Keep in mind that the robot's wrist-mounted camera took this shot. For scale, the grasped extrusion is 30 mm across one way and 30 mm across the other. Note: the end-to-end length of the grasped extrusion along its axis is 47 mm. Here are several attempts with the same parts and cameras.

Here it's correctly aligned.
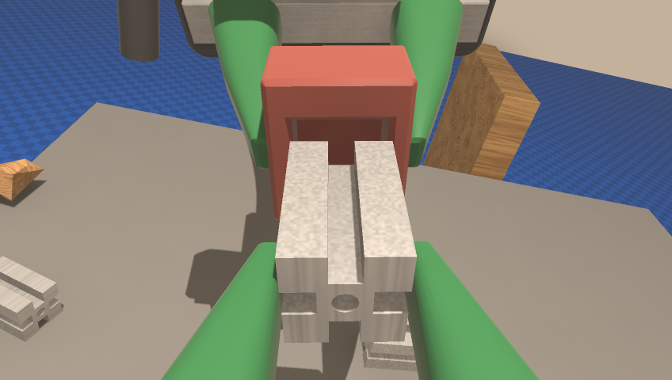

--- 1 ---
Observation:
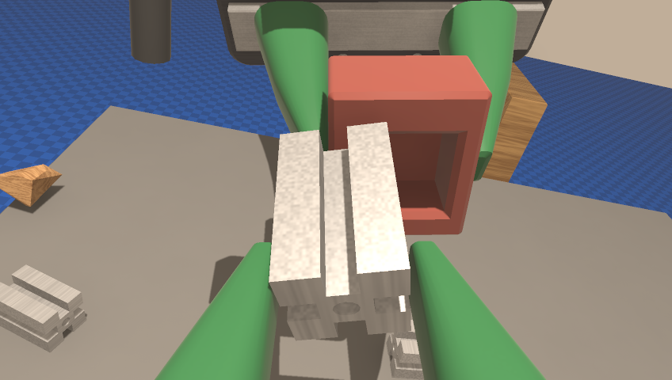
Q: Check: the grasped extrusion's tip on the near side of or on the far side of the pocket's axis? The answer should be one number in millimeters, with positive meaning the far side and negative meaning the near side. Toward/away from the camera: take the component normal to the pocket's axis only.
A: -10.3

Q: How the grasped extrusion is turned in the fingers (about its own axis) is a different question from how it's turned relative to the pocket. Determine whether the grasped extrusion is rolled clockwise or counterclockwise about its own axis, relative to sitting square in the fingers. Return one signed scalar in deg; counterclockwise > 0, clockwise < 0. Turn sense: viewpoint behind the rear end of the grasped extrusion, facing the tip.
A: 7

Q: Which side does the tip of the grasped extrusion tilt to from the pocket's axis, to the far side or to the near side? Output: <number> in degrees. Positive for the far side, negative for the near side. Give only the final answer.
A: -11

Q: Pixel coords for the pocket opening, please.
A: (404, 178)

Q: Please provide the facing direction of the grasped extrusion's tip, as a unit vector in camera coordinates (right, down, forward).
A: [-0.03, -0.75, 0.67]

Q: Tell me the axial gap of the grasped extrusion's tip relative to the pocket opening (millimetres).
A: 3.1 mm

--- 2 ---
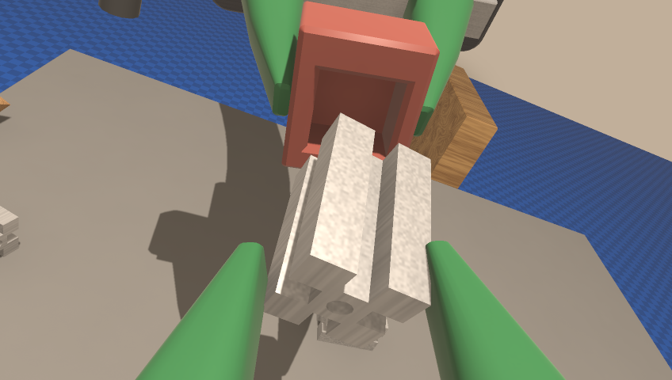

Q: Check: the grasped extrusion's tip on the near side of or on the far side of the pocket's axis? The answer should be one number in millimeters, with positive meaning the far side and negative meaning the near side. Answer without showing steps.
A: -0.1

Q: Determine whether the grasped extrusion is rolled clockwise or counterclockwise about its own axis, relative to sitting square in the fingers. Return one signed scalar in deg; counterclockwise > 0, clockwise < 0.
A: -28

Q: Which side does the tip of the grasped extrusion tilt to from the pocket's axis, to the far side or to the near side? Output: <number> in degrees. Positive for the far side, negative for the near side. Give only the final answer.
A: -9

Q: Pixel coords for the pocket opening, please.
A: (355, 118)

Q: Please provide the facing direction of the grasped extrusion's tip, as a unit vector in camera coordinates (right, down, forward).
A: [0.14, -0.72, 0.68]

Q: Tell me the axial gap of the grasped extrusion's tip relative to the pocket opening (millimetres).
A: 31.4 mm

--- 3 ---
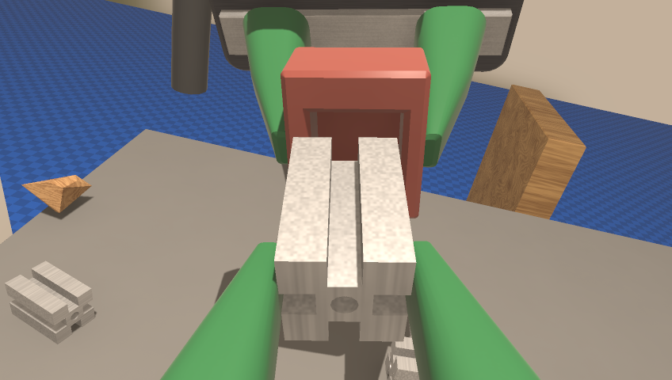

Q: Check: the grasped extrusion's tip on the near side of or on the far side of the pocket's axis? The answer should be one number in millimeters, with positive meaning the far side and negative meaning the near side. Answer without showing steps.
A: -0.5

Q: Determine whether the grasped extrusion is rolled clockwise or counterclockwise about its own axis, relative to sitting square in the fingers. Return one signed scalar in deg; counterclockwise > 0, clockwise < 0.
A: 0

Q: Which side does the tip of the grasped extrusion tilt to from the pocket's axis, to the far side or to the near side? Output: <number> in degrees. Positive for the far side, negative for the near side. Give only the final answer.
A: -8

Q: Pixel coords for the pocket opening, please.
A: (356, 157)

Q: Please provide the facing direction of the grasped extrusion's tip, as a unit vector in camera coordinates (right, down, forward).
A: [0.01, -0.64, 0.77]

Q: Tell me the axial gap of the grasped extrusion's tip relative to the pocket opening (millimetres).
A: 15.5 mm
